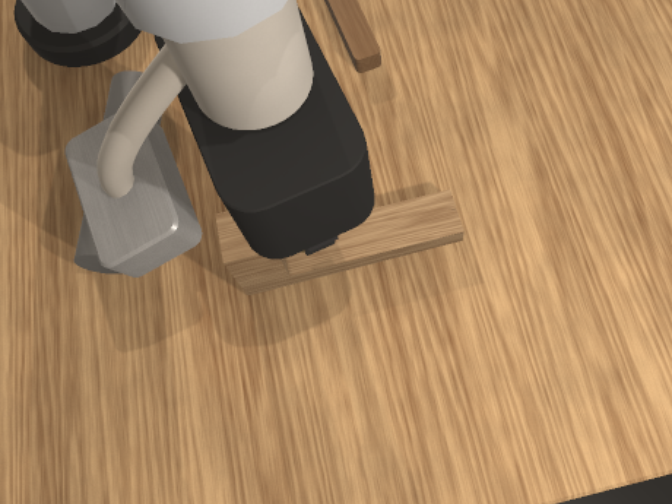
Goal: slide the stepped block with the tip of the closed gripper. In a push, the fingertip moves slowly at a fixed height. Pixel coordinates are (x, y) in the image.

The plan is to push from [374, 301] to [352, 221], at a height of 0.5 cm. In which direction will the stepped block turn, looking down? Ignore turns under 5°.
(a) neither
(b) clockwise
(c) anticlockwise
c
